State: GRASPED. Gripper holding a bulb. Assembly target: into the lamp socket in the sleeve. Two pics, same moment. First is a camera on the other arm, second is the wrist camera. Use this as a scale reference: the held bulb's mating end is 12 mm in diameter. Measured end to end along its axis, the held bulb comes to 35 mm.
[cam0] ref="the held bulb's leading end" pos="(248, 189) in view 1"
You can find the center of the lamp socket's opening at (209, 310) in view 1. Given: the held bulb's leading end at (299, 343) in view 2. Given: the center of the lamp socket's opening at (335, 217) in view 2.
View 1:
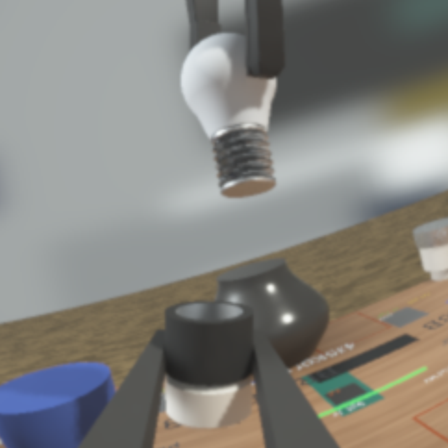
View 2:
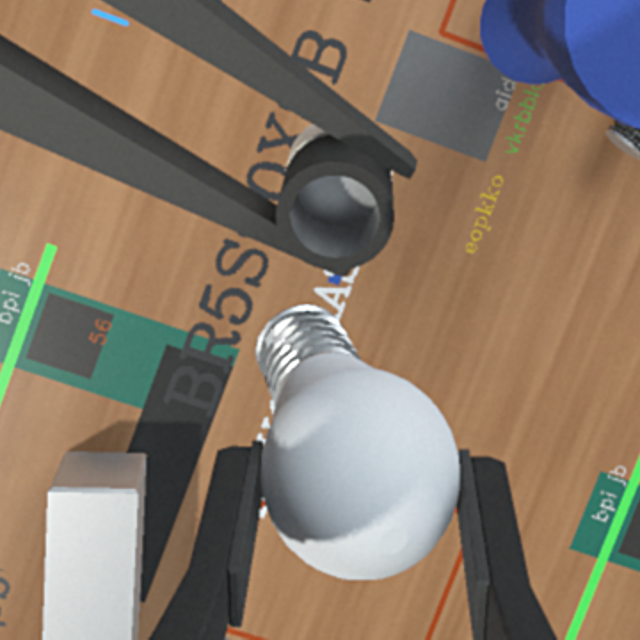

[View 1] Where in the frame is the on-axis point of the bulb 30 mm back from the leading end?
(225, 61)
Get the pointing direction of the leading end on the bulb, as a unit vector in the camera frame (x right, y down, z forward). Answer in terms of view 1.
[0.14, 0.91, -0.40]
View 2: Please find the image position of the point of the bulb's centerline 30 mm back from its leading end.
(374, 501)
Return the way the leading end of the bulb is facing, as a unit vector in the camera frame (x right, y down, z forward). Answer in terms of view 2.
[-0.26, -0.32, 0.91]
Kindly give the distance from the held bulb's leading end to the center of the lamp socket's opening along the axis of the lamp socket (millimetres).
24.7 mm
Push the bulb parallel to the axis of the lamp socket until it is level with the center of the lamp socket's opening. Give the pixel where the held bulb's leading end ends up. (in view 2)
(311, 258)
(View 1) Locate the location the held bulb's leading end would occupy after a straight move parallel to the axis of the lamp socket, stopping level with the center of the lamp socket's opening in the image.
(248, 310)
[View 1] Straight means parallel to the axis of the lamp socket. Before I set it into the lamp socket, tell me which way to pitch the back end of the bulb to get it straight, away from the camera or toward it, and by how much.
Toward the camera by 16.6°
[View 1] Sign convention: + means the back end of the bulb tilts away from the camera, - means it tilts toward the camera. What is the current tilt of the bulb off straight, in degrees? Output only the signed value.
+16.6
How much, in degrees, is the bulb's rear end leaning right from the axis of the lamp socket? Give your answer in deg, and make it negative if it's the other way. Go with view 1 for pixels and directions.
-8.9
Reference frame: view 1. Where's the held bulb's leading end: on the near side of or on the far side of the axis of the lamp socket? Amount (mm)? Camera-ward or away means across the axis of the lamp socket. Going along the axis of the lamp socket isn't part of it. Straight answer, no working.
Far side, 0.6 mm
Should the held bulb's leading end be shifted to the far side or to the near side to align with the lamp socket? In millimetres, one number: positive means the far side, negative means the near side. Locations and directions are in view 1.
-0.6
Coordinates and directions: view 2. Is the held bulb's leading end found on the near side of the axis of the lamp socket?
No
